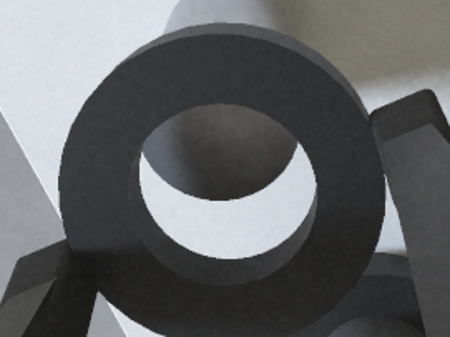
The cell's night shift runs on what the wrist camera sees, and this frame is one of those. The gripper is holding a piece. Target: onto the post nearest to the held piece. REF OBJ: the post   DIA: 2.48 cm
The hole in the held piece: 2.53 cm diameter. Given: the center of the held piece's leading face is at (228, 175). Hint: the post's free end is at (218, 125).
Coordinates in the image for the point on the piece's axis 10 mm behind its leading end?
(222, 195)
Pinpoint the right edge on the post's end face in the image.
(299, 134)
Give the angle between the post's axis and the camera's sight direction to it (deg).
18.5°
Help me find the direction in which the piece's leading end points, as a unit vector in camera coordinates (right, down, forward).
[-0.01, -0.26, 0.97]
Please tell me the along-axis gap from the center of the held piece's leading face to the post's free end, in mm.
12.2 mm
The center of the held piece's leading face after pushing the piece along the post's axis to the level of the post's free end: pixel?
(230, 146)
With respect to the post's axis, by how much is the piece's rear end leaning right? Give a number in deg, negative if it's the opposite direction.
-2.8
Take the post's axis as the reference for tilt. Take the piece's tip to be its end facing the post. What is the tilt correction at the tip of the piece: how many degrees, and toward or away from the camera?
5.1° toward the camera
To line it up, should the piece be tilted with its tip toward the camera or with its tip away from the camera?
Tilt it 5.1° with its tip toward the camera.
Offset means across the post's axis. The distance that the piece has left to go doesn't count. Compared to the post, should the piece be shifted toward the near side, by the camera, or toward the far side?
Toward the near side, 3.2 mm.
